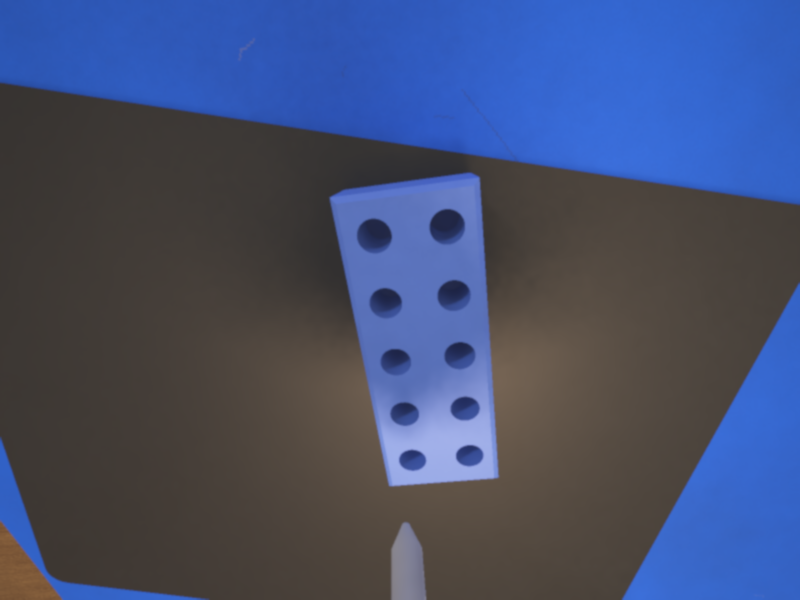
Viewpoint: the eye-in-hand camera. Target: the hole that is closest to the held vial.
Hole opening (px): (412, 460)
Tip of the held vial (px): (405, 524)
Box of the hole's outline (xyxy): [398, 449, 426, 470]
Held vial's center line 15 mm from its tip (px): (407, 574)
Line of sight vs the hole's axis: 44.8°
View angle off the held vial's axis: 52.8°
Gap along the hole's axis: 2.9 cm
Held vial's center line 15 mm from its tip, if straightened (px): (403, 574)
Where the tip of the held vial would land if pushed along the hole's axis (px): (408, 457)
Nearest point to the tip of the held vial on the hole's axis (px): (410, 528)
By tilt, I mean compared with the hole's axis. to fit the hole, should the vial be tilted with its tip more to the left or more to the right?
right
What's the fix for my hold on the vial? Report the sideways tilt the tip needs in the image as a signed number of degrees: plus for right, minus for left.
4.7°
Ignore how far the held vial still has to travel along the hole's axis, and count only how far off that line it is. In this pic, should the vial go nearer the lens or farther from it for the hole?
Farther
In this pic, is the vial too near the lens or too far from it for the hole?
Too near
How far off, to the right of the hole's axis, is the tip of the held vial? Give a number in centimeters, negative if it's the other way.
-0.1
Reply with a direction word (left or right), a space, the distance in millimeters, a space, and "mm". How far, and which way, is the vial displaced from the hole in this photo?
left 1 mm
